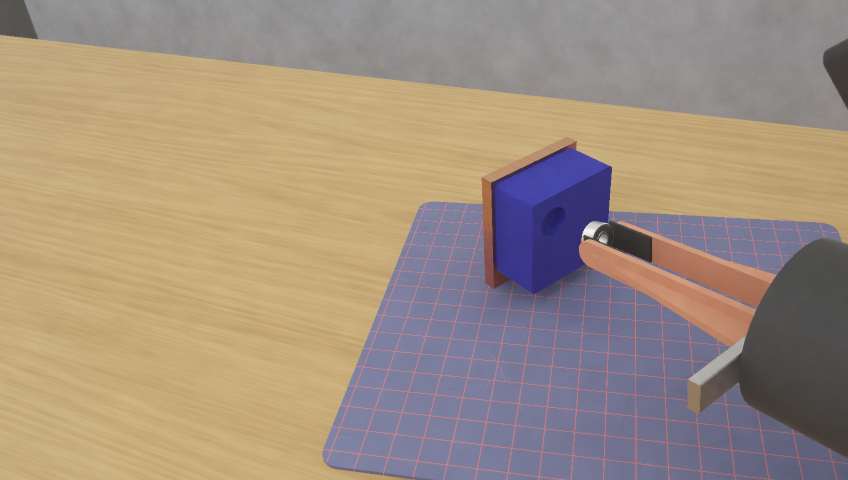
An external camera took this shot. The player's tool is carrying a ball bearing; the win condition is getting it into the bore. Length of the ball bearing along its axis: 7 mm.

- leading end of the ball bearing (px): [593, 237]
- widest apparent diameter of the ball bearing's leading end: 34 px
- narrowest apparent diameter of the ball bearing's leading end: 22 px
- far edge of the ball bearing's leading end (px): [602, 242]
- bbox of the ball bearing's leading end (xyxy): [581, 220, 604, 254]
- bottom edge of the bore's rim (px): [545, 237]
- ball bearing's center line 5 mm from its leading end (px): [600, 239]
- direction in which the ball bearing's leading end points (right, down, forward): [-0.60, -0.20, 0.77]
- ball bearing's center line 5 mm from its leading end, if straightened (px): [600, 241]

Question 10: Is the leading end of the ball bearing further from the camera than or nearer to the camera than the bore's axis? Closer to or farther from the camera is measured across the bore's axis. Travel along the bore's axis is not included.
nearer

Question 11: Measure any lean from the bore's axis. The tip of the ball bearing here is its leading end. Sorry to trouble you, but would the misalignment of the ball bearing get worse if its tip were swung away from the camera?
Yes

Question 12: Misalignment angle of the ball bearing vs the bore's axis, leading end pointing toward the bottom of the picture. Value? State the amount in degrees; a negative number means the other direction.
12

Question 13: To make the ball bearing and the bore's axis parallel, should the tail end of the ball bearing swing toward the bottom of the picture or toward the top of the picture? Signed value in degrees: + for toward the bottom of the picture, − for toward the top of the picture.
12
